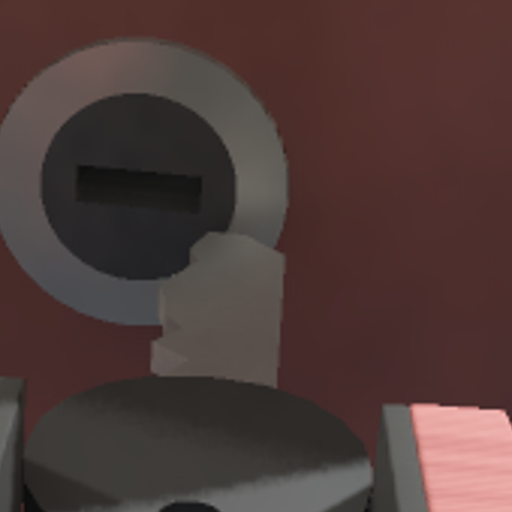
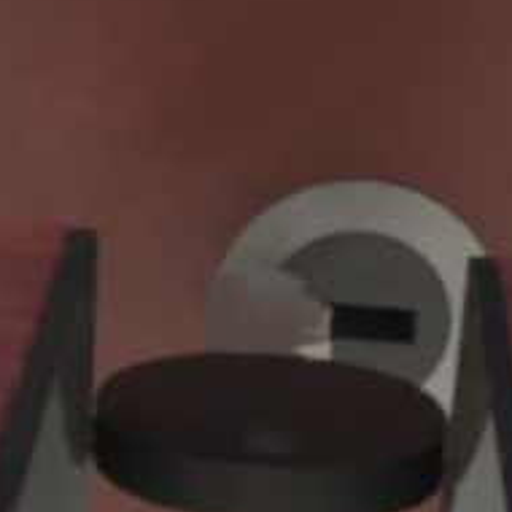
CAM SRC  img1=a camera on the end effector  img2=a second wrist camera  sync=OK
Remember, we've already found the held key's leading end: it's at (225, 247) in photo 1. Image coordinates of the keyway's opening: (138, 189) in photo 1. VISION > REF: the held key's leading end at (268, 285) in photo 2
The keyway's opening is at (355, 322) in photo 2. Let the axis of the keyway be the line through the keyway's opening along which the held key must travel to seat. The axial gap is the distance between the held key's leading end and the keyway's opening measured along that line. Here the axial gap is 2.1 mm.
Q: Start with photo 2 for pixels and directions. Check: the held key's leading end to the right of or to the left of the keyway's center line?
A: left
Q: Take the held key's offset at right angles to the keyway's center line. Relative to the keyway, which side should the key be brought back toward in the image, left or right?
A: Right
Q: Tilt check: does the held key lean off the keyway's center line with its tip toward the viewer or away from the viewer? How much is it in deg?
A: 3.5 deg away
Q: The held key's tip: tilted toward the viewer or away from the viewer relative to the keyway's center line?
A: away
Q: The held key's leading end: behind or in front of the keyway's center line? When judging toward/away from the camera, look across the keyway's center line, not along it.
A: in front
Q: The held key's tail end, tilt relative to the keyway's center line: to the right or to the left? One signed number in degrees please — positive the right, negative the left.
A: +0.3
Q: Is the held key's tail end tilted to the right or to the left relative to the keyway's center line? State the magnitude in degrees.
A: 0.3 deg right
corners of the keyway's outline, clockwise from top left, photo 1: (76, 164), (202, 176), (199, 213), (74, 201)
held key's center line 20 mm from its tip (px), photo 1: (209, 379)
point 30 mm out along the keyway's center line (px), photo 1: (93, 360)
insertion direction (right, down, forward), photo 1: [0.08, -0.48, 0.87]
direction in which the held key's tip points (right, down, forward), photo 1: [0.08, -0.53, 0.84]
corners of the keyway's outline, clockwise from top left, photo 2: (295, 299), (418, 309), (414, 345), (292, 335)
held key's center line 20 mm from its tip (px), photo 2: (268, 365)
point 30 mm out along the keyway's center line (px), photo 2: (375, 485)
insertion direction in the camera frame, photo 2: [0.01, -0.34, 0.94]
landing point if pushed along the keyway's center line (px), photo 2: (268, 276)
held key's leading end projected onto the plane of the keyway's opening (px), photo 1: (227, 237)
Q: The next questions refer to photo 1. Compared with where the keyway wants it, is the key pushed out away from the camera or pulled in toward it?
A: Pushed out
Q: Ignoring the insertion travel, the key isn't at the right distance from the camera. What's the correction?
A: Bring it closer to the camera.
